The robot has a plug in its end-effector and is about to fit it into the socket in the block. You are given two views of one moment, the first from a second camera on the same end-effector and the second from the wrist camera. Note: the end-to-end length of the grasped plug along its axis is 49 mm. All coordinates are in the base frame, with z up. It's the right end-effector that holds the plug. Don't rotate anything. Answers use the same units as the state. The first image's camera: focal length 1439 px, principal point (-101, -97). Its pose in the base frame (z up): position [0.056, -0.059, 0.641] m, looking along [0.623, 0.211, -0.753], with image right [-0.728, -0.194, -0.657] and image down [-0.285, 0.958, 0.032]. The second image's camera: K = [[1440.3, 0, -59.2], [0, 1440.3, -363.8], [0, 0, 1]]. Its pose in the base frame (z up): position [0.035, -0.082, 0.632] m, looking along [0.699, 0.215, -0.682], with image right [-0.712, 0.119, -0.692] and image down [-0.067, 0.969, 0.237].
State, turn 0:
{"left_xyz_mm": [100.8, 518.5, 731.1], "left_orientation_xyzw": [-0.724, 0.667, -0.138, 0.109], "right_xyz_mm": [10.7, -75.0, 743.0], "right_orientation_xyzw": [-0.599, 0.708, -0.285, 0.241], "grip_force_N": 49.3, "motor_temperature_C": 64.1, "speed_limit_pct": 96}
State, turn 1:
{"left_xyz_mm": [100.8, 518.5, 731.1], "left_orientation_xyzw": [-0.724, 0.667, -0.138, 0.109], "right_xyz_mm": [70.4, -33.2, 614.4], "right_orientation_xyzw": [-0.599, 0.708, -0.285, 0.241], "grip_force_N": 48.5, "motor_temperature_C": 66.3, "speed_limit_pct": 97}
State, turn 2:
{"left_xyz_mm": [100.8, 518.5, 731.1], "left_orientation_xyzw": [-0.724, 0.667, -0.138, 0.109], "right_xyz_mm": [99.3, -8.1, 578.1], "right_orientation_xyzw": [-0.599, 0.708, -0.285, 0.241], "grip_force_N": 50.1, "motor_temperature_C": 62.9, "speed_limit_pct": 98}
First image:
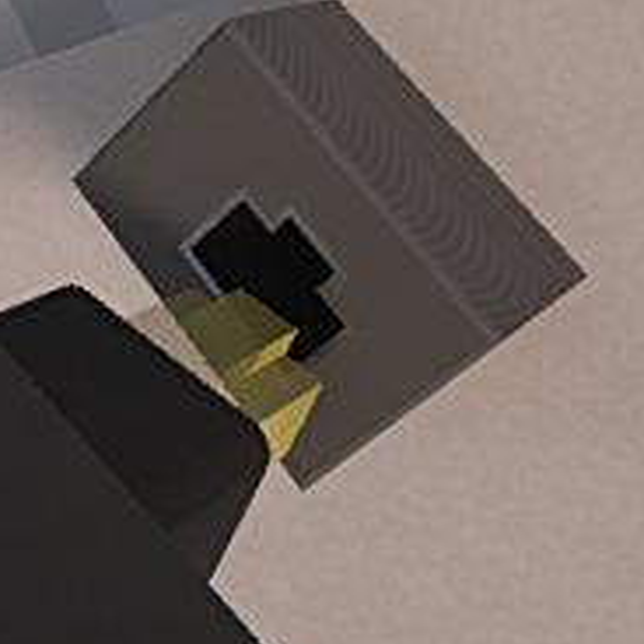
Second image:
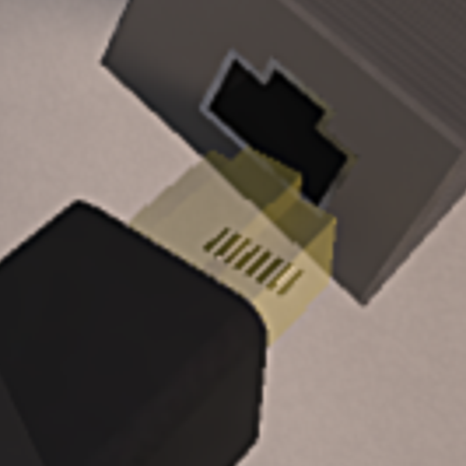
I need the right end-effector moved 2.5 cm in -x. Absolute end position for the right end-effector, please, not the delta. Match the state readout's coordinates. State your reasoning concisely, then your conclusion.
Now at [99.3, -8.1, 578.1]
Move by [-25.0, 0.0, 0.0]
x: 99.3 - 25.0 = 74.3
y: -8.1 + 0.0 = -8.1
z: 578.1 + 0.0 = 578.1
=> [74.3, -8.1, 578.1]

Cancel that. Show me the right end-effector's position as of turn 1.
[70.4, -33.2, 614.4]
